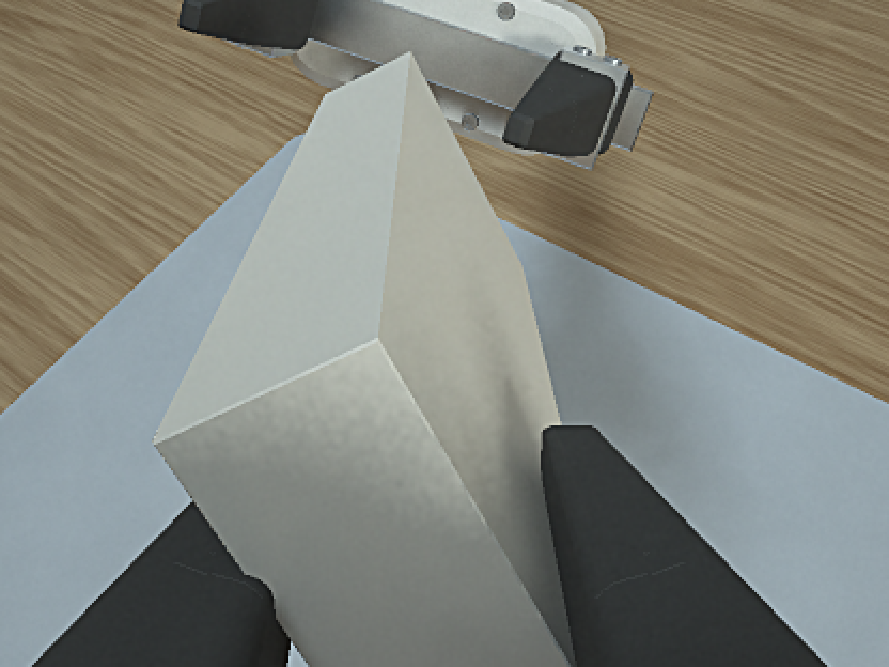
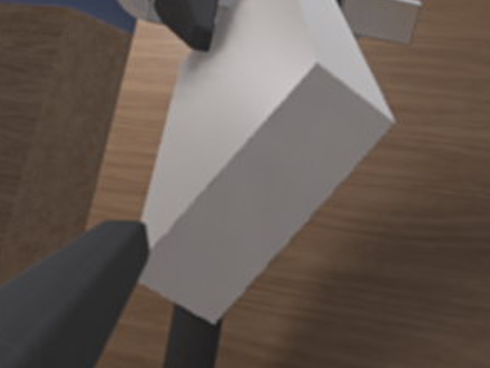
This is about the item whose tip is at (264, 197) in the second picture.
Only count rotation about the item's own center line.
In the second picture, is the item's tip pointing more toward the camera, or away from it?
Toward

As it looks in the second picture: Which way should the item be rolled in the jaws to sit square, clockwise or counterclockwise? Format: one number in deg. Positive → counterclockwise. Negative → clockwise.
27.0

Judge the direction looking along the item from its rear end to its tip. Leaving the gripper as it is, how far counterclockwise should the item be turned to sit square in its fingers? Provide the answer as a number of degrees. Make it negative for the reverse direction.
-27.0

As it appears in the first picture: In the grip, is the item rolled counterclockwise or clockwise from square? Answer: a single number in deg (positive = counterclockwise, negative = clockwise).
27.0
